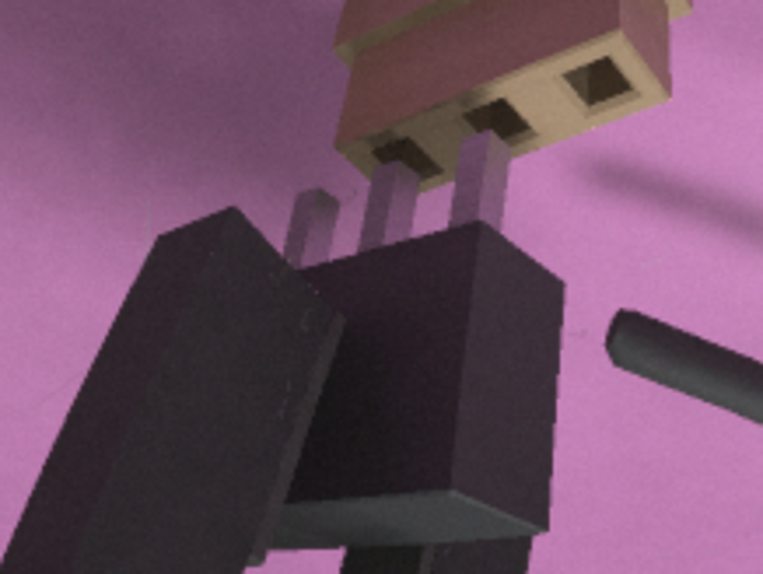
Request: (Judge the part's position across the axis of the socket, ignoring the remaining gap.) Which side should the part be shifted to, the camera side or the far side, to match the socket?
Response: The camera side, 7.2 mm.
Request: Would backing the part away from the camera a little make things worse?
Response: Yes
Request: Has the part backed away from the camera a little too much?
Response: Yes
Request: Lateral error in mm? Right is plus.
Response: -9.4 mm
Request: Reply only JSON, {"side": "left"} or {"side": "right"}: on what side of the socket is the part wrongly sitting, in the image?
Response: {"side": "left"}
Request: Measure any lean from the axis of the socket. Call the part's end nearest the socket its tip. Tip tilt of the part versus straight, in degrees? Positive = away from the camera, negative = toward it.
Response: -8°
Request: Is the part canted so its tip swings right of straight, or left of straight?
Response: Right
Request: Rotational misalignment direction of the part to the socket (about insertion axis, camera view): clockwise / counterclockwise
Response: counterclockwise
